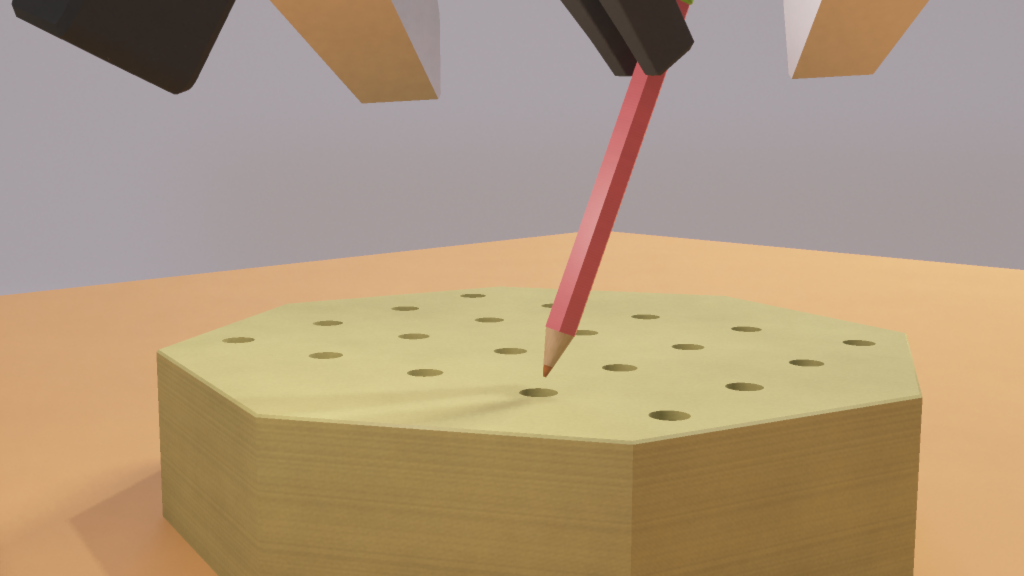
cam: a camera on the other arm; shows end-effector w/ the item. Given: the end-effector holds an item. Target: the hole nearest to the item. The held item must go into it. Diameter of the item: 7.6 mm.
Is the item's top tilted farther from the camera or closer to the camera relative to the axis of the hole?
farther

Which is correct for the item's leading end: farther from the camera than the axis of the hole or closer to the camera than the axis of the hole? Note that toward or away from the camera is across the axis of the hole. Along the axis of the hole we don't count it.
closer

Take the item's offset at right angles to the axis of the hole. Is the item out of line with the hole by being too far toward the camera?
Yes

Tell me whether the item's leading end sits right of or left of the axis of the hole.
right

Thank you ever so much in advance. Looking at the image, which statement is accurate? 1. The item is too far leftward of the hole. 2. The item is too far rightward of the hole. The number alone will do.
2

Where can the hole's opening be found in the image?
(538, 392)

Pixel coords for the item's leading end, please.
(544, 377)

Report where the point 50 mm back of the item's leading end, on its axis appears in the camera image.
(619, 159)

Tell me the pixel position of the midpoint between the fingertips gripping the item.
(656, 62)

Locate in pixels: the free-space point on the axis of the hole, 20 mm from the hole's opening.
(539, 302)

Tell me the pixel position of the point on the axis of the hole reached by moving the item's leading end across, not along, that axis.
(538, 374)

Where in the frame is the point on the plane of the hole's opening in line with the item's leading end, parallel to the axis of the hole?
(544, 395)
